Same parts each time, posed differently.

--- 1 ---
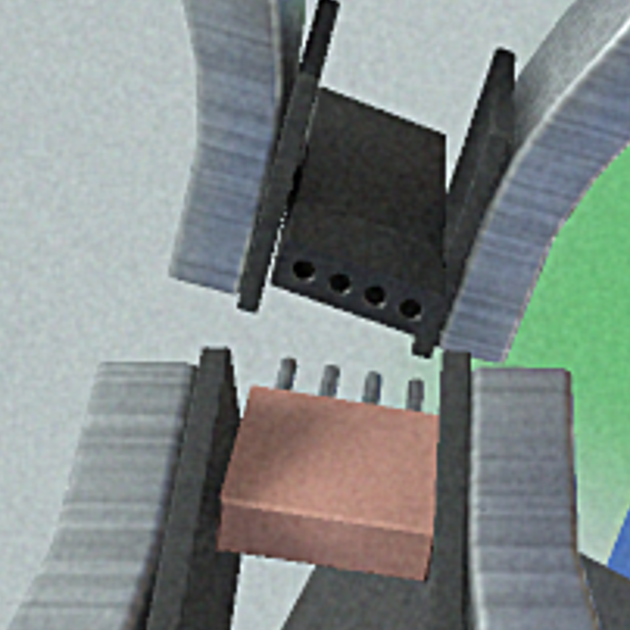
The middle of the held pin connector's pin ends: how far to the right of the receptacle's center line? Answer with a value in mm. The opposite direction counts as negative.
0.4
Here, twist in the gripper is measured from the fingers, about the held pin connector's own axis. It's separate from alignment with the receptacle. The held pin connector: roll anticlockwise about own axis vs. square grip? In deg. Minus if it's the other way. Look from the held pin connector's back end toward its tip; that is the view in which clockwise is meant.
-10
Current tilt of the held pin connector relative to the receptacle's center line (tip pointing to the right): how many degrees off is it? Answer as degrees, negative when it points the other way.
2
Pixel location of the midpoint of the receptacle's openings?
(357, 290)
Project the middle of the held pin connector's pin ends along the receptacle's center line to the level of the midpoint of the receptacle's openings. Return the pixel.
(363, 275)
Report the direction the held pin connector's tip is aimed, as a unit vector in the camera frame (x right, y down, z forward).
[0.00, -0.47, 0.89]

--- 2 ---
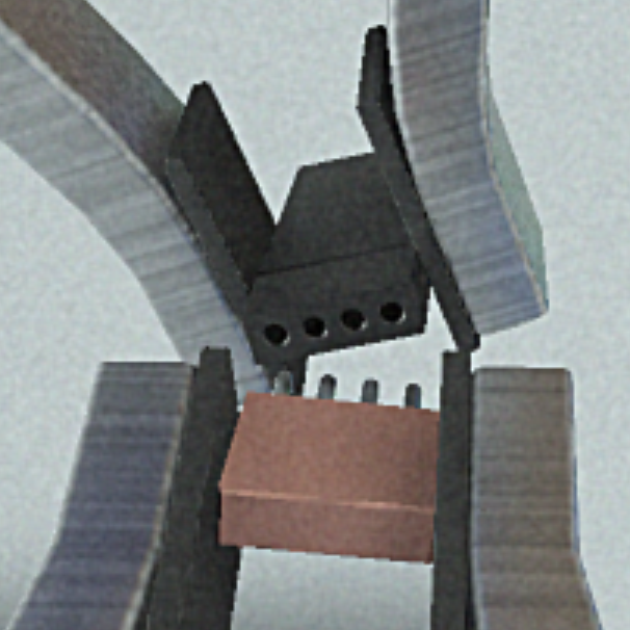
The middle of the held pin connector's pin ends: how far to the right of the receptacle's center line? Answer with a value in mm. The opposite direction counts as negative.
2.5
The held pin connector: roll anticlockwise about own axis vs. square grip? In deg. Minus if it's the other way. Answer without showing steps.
-6
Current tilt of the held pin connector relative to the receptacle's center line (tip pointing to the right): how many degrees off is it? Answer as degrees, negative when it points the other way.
-1
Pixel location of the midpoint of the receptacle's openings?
(333, 324)
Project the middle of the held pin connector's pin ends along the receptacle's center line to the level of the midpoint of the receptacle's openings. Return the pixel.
(360, 331)
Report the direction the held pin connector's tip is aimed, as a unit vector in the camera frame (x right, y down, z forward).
[-0.02, -0.39, 0.92]

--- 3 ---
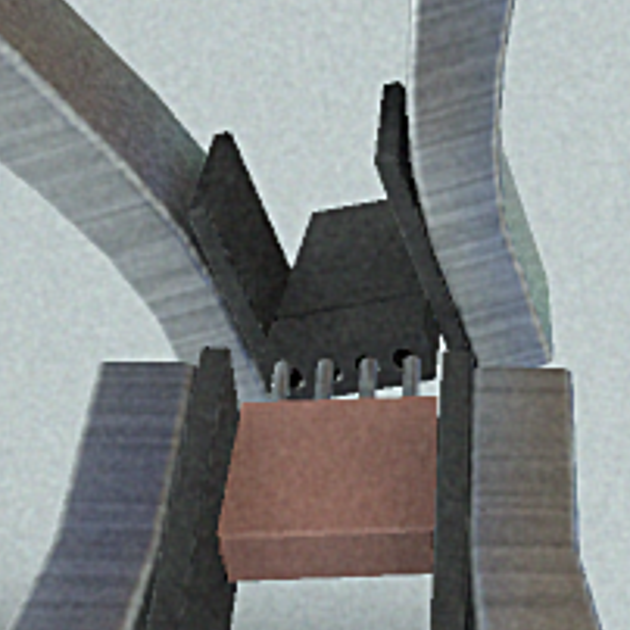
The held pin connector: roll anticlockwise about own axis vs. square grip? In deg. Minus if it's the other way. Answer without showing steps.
3
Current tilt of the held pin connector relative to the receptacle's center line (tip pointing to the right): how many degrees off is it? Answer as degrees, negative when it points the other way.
-4
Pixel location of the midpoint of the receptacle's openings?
(347, 369)
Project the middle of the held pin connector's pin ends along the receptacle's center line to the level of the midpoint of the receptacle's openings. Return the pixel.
(362, 301)
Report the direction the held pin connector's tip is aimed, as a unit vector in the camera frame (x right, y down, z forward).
[-0.02, -0.55, 0.83]

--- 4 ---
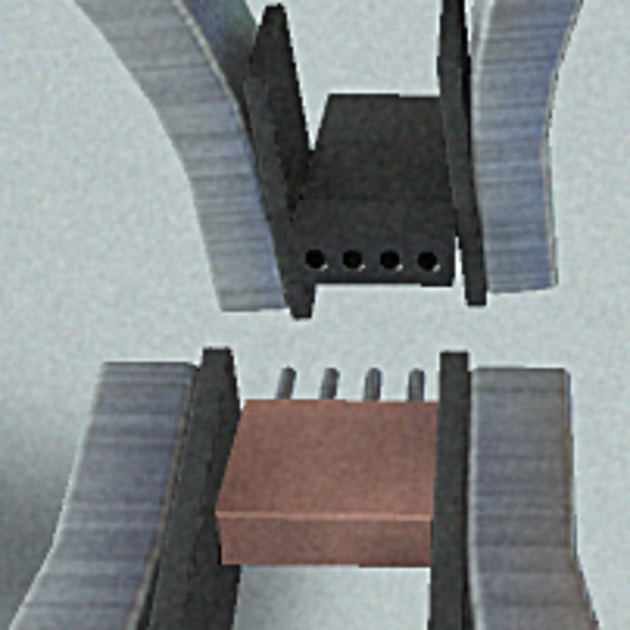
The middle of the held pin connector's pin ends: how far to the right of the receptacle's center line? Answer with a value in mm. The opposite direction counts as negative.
0.0
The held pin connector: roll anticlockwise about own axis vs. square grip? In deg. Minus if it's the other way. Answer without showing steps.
0
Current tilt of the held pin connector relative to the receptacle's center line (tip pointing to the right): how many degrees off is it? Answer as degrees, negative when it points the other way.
0
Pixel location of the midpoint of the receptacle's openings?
(371, 261)
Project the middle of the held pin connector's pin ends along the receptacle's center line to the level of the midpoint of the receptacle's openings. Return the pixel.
(371, 261)
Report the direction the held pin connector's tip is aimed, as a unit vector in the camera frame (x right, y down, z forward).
[0.00, -0.47, 0.89]
